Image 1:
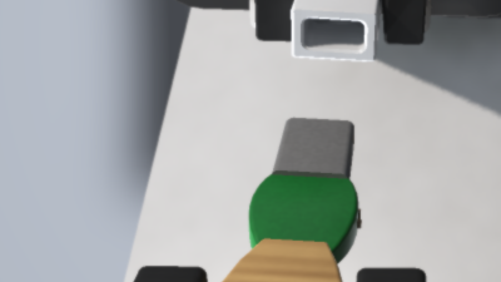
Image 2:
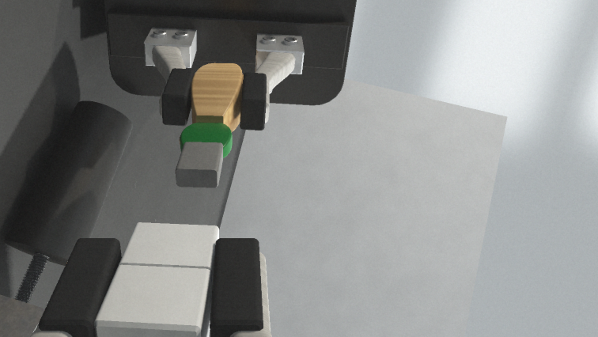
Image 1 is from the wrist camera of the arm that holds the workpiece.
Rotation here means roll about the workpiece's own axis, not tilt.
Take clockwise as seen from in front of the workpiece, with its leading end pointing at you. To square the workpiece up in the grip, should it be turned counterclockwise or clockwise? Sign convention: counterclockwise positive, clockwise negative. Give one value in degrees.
-3

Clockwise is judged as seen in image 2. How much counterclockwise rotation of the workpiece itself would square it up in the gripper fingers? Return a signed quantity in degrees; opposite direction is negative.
-3

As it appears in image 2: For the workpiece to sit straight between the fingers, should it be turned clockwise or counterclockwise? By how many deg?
3 deg clockwise
